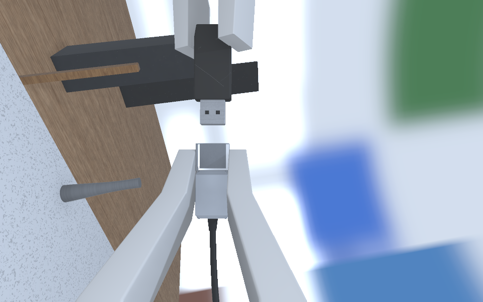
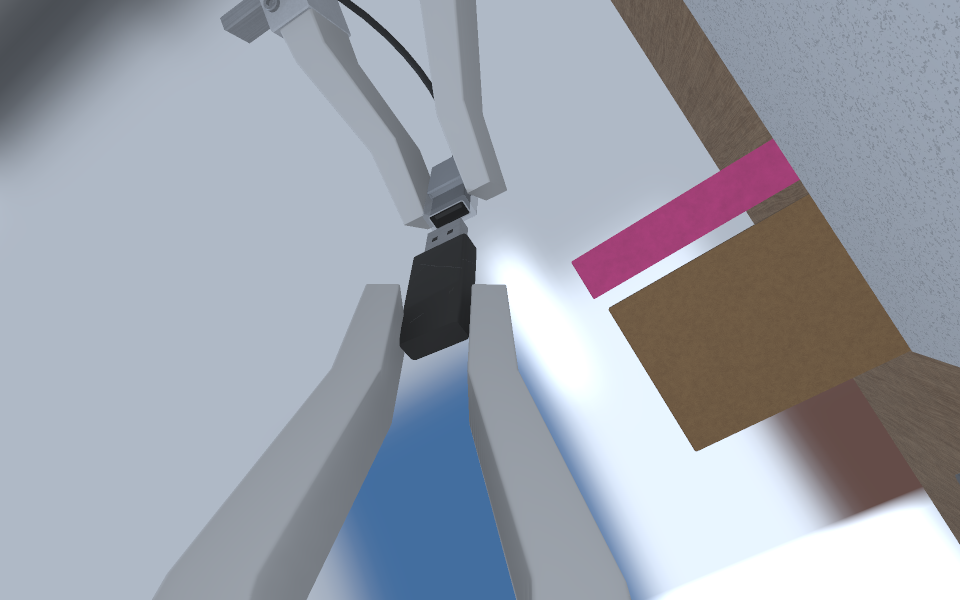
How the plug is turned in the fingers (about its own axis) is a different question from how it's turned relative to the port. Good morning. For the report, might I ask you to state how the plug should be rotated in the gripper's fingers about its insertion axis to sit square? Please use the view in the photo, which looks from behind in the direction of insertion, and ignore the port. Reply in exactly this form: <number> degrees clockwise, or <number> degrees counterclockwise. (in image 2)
29 degrees clockwise

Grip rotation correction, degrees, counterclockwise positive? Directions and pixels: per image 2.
-29°
